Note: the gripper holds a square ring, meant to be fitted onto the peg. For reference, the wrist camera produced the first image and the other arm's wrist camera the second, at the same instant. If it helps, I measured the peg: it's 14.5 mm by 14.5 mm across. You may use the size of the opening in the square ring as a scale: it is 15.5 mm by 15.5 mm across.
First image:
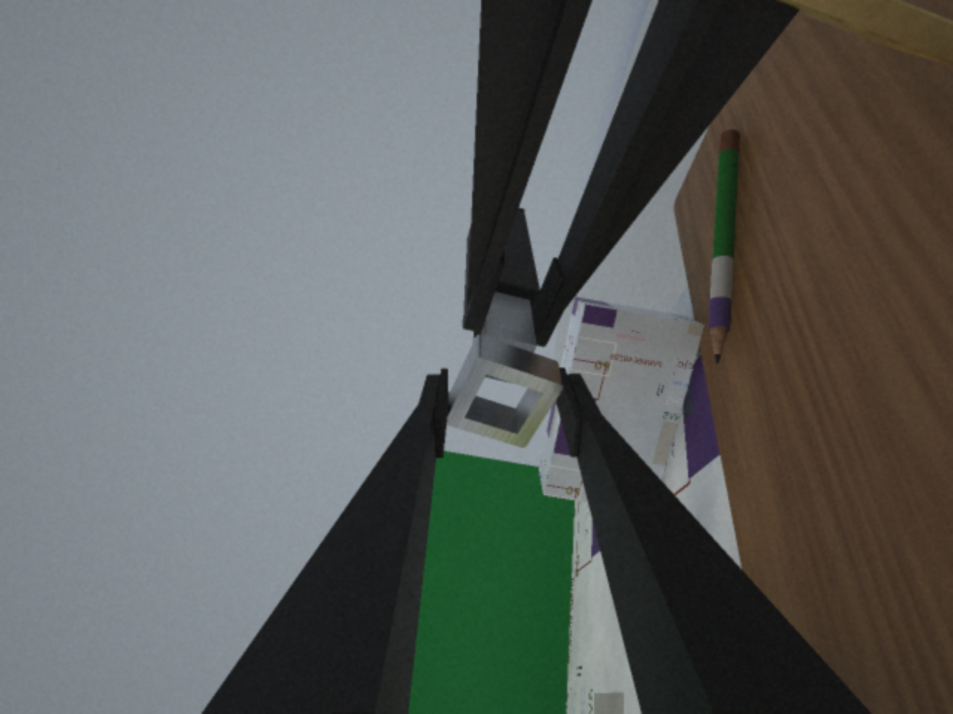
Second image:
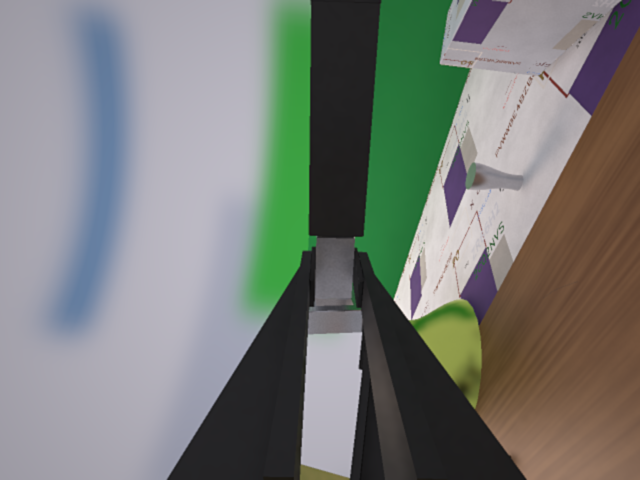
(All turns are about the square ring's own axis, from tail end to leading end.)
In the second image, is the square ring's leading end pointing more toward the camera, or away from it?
Toward
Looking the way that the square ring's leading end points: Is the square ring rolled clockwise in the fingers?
Yes
